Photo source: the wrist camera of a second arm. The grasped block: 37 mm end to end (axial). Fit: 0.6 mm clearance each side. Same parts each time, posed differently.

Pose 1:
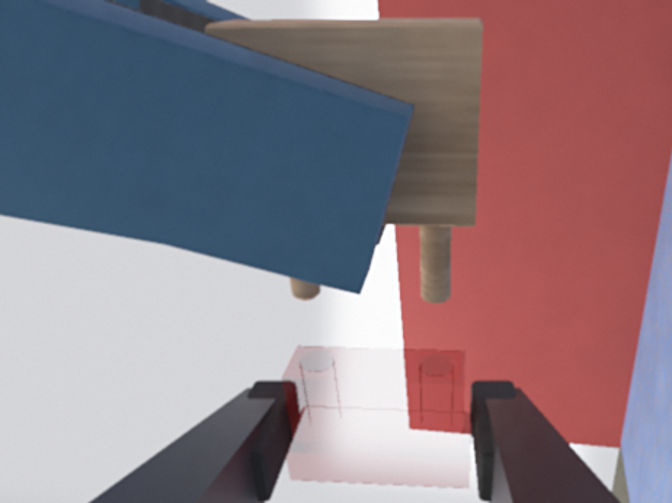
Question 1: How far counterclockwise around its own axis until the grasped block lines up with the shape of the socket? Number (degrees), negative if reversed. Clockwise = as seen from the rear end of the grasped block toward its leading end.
0

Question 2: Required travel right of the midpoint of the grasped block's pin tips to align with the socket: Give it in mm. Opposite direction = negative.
0.0

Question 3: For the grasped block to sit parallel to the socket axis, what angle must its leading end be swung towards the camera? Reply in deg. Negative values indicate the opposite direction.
0

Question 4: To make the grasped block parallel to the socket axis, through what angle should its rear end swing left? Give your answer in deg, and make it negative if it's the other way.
0

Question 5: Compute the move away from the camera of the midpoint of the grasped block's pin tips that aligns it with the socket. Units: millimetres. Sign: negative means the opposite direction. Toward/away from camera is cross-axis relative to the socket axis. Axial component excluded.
0.0

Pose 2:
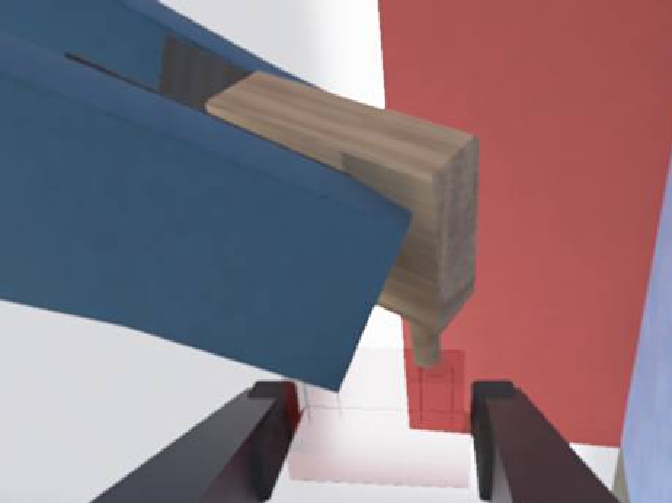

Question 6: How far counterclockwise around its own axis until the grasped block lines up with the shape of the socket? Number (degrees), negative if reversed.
+29

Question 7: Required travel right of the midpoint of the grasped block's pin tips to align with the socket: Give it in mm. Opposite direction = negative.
-0.1

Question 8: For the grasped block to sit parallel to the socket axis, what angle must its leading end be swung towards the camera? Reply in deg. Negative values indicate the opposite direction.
+17

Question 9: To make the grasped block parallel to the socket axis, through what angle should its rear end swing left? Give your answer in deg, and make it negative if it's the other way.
-4

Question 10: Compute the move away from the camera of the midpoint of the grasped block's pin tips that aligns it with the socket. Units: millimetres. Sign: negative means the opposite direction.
-0.1

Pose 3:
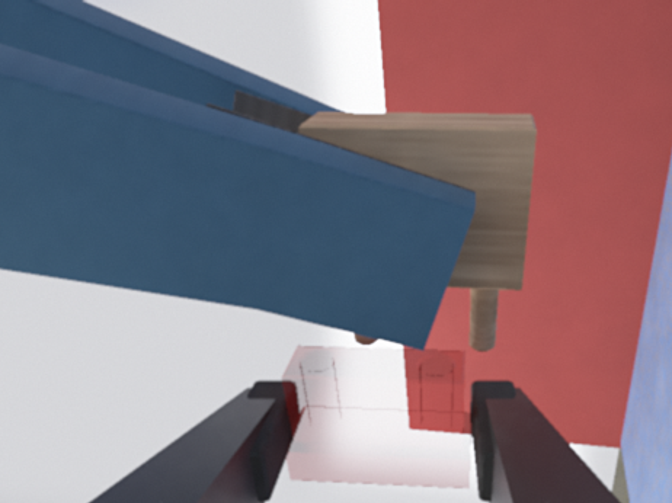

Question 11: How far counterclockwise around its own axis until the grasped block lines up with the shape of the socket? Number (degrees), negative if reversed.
+2

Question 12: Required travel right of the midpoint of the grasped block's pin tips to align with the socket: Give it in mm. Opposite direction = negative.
-8.4

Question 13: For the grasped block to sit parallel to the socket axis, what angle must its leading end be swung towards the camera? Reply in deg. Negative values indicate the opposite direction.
0

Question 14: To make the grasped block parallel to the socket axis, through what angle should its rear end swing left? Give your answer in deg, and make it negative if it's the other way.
0

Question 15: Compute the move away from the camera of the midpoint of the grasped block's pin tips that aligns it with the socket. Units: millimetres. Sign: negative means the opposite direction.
-4.4

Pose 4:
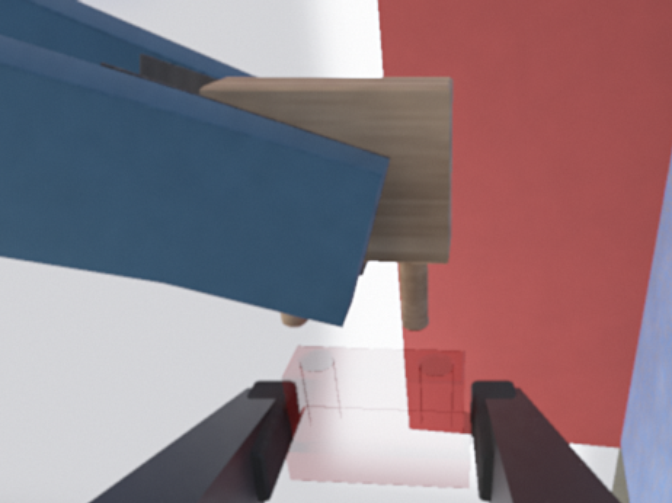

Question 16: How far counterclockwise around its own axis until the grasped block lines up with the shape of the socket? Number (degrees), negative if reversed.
0

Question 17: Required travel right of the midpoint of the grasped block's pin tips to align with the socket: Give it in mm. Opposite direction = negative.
+2.9

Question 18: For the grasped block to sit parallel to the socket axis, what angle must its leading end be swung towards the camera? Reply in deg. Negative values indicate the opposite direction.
0

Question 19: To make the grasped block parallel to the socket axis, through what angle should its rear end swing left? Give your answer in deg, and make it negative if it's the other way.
0

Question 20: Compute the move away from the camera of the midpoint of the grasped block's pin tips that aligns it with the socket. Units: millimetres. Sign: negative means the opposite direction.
-3.9

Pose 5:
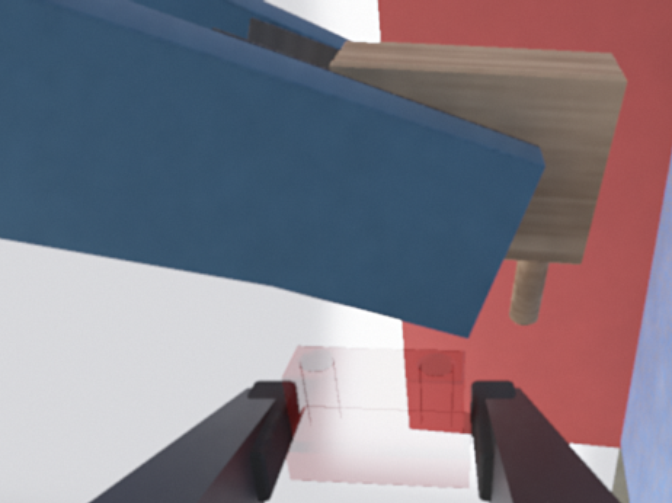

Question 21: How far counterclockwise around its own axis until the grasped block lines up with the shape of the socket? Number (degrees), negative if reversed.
0

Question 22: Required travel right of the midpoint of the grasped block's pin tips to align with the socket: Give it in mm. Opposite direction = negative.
-13.6

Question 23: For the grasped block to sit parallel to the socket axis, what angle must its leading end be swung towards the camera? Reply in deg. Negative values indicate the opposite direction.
+9

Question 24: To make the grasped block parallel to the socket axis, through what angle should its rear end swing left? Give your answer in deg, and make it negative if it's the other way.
+2

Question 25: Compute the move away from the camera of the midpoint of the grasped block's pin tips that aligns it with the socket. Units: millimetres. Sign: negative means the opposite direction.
+1.3

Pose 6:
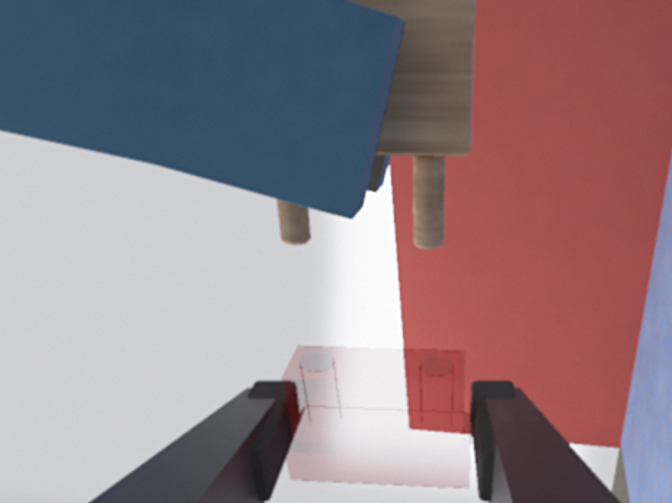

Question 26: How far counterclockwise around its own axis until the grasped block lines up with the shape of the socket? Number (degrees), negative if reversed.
+1

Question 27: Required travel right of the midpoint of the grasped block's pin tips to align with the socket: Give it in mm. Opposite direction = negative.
+0.7

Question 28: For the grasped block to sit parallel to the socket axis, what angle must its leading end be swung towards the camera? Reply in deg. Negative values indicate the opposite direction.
-8

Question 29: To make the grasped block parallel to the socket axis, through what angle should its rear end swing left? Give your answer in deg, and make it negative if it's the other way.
+2

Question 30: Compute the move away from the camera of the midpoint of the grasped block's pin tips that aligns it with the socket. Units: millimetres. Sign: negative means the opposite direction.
-2.4
